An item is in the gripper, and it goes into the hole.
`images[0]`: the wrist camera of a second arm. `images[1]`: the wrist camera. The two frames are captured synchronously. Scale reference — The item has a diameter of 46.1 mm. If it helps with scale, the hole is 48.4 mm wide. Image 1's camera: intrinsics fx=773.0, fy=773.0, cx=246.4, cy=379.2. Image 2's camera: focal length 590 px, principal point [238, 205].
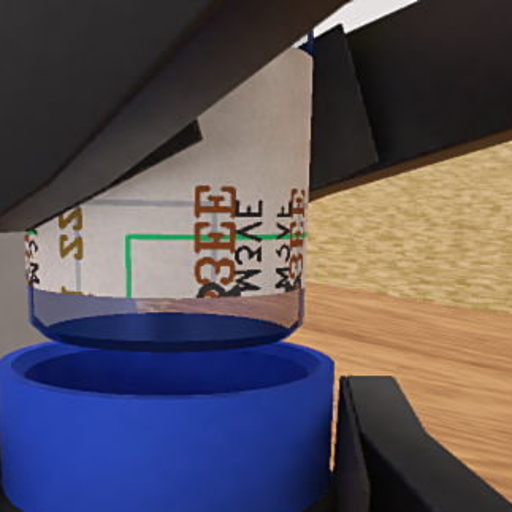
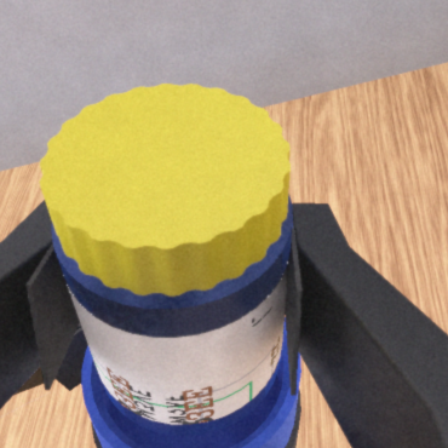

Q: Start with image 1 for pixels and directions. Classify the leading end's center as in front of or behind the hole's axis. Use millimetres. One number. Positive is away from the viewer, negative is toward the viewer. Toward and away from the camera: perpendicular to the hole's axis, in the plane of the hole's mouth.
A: 0

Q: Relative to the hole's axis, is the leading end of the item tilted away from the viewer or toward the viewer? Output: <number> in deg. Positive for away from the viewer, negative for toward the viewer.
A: 0
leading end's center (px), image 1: [168, 329]
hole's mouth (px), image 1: [168, 358]
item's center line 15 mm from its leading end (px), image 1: [168, 240]
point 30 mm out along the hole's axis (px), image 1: [168, 179]
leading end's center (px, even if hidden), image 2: [190, 350]
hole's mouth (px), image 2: [192, 360]
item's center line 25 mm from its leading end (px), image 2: [183, 292]
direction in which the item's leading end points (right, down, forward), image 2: [0.01, 0.70, 0.71]
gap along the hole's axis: 5 mm
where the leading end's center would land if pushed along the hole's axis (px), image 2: [192, 360]
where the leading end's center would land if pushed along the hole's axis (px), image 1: [168, 358]
